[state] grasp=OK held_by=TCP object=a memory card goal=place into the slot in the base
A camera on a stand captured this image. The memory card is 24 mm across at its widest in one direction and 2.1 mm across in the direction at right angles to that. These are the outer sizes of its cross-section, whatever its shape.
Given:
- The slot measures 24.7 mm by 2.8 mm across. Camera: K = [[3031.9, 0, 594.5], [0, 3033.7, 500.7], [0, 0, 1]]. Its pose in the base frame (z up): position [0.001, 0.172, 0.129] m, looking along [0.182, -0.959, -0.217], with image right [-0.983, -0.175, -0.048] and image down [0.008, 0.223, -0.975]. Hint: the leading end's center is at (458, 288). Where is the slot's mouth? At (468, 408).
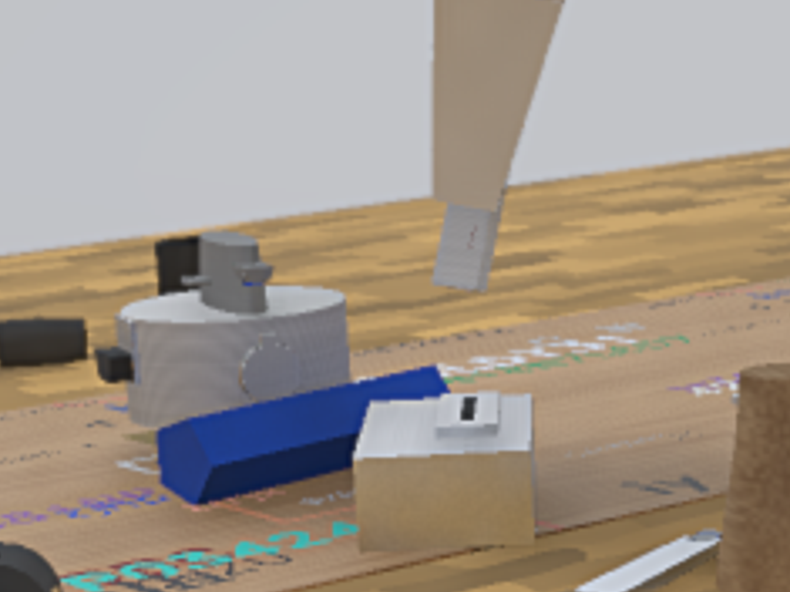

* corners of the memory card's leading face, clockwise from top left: (431, 284), (475, 290), (485, 292), (441, 286)
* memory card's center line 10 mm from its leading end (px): (468, 236)
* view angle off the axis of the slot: 79°
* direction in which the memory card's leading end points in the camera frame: [-0.20, 0.98, 0.04]
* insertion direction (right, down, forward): [0.05, 0.97, 0.22]
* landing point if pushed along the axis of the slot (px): (465, 416)
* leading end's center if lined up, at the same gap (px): (461, 282)
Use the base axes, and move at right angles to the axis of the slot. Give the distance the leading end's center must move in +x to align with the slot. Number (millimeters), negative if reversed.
1.0
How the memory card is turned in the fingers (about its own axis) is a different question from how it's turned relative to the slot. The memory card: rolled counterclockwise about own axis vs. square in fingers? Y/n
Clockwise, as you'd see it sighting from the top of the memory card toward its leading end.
yes
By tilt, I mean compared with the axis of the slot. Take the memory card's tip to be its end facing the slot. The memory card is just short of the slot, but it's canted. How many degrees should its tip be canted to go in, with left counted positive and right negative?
-15°
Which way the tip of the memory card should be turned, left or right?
It should be turned to the right.
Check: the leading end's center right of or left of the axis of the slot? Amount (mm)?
left, 0.7 mm
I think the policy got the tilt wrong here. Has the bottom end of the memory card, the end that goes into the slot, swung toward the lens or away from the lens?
toward
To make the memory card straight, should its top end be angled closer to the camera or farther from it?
It should be angled closer to the camera.
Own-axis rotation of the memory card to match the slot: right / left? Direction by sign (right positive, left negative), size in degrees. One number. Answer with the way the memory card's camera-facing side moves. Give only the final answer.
-22
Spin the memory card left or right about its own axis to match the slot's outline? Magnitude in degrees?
left, 22°
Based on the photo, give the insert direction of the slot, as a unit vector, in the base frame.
[0.00, 0.00, -1.00]
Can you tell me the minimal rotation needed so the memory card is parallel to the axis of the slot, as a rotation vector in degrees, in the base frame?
[-13, 12, 0]
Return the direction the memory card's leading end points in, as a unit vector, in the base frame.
[0.21, 0.22, -0.95]
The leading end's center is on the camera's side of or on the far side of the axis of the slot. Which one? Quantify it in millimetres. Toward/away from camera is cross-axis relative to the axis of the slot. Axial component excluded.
Can't tell exactly from this view: probably between 13.0 mm to the camera's side and 2.0 mm to the far side. A closer look or another angle would help.
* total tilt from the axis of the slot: 18°
